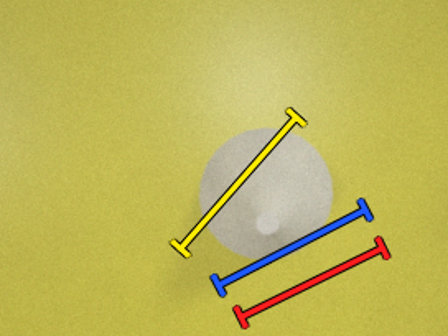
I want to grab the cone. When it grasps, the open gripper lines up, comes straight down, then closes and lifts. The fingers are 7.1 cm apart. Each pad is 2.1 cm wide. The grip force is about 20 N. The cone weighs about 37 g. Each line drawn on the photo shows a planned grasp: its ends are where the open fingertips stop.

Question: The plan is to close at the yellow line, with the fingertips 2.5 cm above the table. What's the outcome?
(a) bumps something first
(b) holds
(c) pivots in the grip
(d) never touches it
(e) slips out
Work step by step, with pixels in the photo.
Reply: Open fingertips: (180, 248) and (296, 117)
Way in: clear.
The fingers overlap it by 0.8 cm from their tips.
They meet a corner or a slope.
That's too steep for friction to hold.
Answer: e
